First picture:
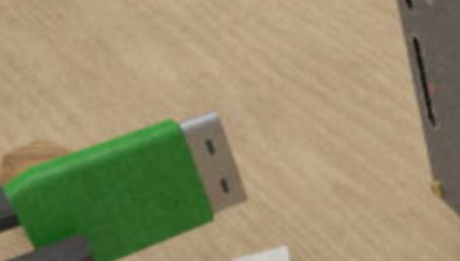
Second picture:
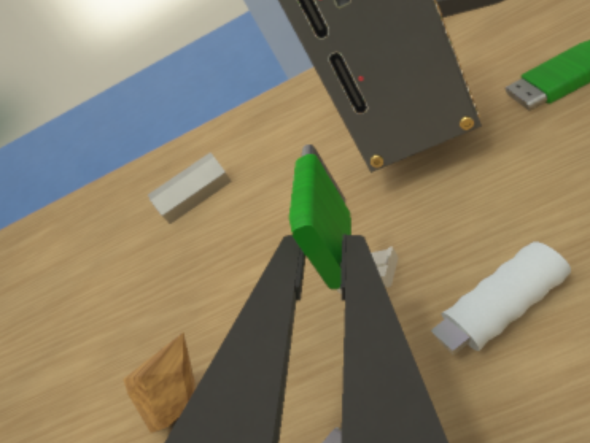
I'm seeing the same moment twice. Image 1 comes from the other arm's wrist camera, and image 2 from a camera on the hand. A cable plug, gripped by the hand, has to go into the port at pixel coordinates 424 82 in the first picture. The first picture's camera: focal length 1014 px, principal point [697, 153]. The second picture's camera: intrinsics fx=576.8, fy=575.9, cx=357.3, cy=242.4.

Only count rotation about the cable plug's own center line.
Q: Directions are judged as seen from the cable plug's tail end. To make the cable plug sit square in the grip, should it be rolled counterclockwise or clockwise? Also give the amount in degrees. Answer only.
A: Clockwise, 26 degrees
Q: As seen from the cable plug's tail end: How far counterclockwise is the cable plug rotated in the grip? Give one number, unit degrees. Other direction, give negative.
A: 26
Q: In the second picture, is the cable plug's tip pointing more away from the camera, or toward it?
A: Away
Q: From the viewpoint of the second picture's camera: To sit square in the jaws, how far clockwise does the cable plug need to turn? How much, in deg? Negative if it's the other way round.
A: 26
